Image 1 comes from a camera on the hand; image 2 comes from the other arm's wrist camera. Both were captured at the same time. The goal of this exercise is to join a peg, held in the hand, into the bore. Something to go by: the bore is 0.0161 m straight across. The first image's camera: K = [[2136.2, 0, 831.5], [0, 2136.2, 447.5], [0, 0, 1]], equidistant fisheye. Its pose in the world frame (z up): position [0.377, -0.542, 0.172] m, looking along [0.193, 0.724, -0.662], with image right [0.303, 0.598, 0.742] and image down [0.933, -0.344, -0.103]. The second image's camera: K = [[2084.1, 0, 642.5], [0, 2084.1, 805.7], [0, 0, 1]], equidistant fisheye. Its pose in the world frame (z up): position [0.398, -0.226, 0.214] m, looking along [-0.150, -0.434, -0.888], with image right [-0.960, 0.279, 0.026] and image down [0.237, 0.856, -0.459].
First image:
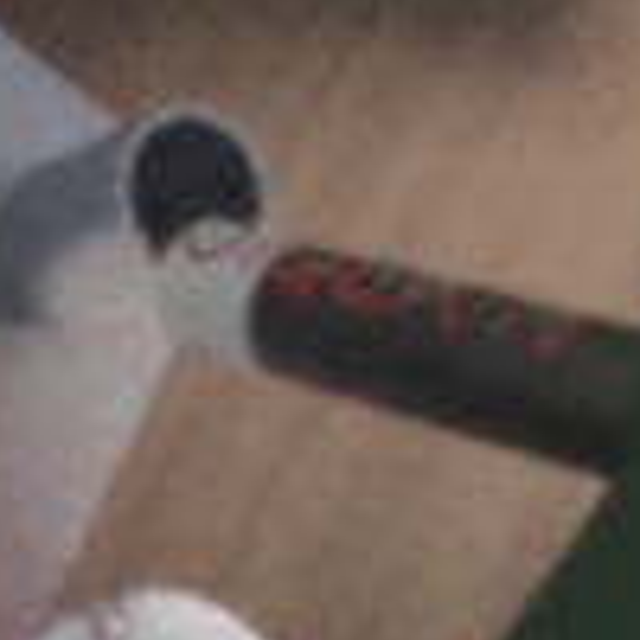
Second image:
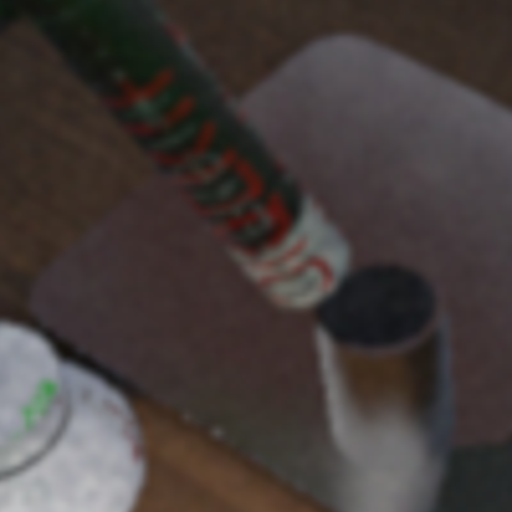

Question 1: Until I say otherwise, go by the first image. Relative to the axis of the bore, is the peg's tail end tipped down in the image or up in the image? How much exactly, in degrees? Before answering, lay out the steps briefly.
Tip at (198, 285)
50 mm back along its center line: (576, 390)
If it were straight, that would be at (521, 184)
The difference has a component of 215.6 px down in the image
At about 12.23 px/mm, that's 215.6 / 12.23 = 17.6 mm
Its tail end leans asin(17.6 / 50) = 21° that way, so its tip points up in the image
So: 21° down
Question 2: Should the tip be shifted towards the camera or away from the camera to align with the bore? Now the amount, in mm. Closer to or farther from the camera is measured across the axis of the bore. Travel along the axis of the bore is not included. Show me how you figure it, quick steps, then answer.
The first image: tip at (198, 285), bore at (195, 193)
The second image: tip at (310, 272), bore at (380, 305)
Let g be the gap along the axis, d the offset away from the first image's camera, and s the offset downward in the first image
s ≈ 8.7 mm
In the first image it looks -2.9 mm out along the axis: 0.55 g + 0.83 d - 0.03 s = -2.9
In the second image it looks 5.9 mm out along the axis: 0.66 g - 0.75 d - 0.08 s = 5.9
Solving: g = 3.6 mm, d = -5.6 mm
So: 5.6 mm away
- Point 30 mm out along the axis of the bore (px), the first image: (367, 128)
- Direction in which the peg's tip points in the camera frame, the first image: [-0.82, -0.22, 0.53]
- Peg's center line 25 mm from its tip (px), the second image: (228, 174)
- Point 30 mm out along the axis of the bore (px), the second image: (363, 156)
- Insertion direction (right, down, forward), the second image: [-0.03, 0.46, 0.89]
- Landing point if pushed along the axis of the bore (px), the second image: (313, 289)
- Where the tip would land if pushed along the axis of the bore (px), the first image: (179, 291)
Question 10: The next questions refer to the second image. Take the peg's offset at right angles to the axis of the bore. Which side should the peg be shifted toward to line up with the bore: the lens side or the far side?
the lens side
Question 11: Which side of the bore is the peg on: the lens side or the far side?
the far side
